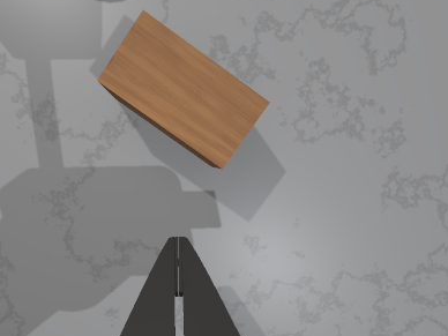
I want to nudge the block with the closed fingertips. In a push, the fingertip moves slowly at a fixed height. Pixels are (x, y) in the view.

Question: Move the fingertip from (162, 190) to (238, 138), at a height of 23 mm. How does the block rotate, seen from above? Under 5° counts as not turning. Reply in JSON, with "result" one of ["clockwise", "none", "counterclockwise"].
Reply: {"result": "counterclockwise"}

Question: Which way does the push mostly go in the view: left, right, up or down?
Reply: right
